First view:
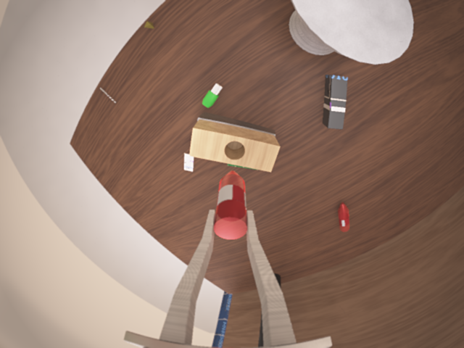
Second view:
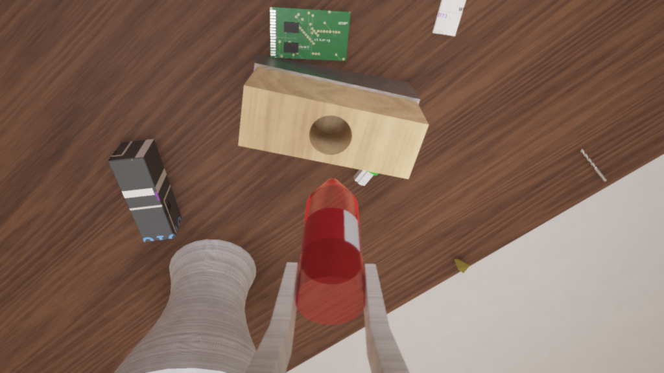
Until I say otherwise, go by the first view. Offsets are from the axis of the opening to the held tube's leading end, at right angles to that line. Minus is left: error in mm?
-2.1 mm

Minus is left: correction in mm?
2.1 mm
